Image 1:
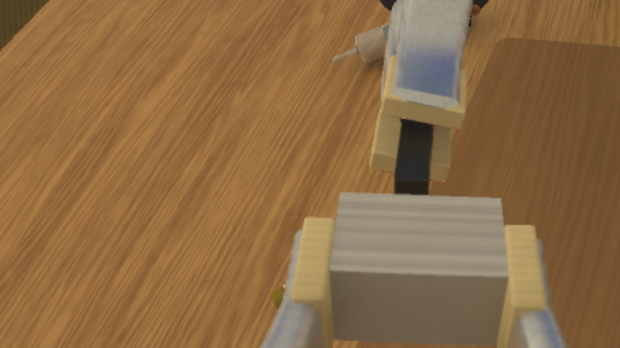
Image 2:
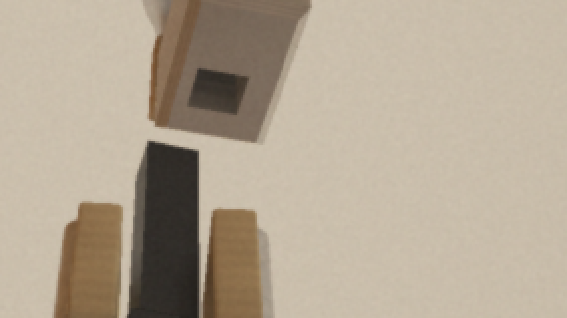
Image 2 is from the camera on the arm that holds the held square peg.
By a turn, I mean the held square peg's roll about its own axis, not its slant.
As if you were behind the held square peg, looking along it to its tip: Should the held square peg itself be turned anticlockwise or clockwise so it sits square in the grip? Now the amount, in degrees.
Anticlockwise, 12°
